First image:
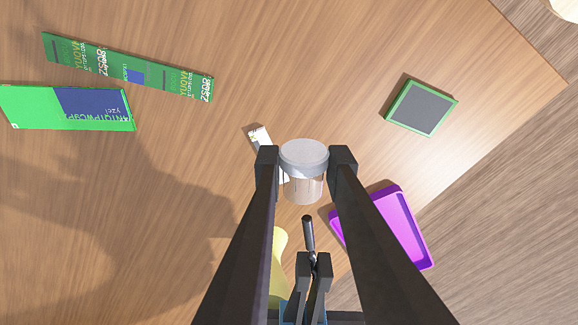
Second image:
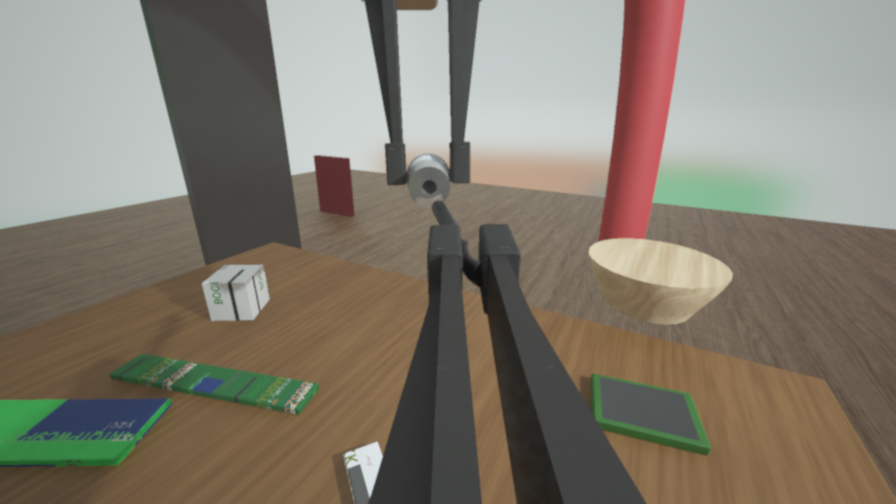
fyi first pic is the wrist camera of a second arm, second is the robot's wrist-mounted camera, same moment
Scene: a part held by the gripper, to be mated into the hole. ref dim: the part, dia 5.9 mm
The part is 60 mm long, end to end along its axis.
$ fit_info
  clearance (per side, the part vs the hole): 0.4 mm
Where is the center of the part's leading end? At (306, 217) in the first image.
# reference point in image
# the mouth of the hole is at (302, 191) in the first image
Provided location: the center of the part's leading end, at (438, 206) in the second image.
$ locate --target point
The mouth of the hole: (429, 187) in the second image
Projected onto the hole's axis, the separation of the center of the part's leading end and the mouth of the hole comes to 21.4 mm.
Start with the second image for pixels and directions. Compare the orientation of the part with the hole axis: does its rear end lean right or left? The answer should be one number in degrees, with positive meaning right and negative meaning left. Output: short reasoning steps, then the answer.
Leading end at (438, 206)
50 mm back along its center line: (469, 261)
If it were straight, that would be at (445, 263)
The difference has a component of 23.3 px right
At about 3.55 px/mm, that's 23.3 / 3.55 = 6.6 mm
Its rear end leans asin(6.6 / 50) = 8° that way, so its leading end points left
Answer: 8
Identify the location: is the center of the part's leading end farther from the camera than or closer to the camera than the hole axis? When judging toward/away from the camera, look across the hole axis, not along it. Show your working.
The second image: leading end at (438, 206), hole at (429, 187)
The first image: leading end at (306, 217), hole at (302, 191)
Let g be the gap along the axis, d the offset away from the second image's camera, and s the offset to the right in the second image
s ≈ 3.0 mm
In the second image it looks 7.8 mm out along the axis: 0.27 g + 0.96 d - 0.03 s = 7.8
In the first image it looks 14.4 mm out along the axis: 0.74 g - 0.67 d = 14.4
Solving: g = 21.4 mm, d = 2.2 mm
Answer: Farther
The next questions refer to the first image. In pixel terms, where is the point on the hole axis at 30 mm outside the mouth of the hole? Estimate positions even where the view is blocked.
(300, 230)
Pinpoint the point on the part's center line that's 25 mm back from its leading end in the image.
(310, 245)
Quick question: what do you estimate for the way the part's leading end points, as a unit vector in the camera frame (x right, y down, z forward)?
[-0.13, -0.81, -0.57]
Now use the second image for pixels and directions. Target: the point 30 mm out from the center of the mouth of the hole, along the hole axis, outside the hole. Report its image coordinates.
(430, 209)
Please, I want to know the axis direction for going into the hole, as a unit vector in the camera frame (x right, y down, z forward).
[-0.07, -0.43, 0.90]
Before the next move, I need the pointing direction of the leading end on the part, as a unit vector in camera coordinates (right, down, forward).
[-0.20, -0.41, 0.89]
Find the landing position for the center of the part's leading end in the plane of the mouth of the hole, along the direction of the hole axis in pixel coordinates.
(436, 191)
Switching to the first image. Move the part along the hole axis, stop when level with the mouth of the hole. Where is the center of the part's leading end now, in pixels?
(308, 188)
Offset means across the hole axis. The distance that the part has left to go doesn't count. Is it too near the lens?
No
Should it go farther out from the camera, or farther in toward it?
Farther in toward the camera, 2.3 mm.
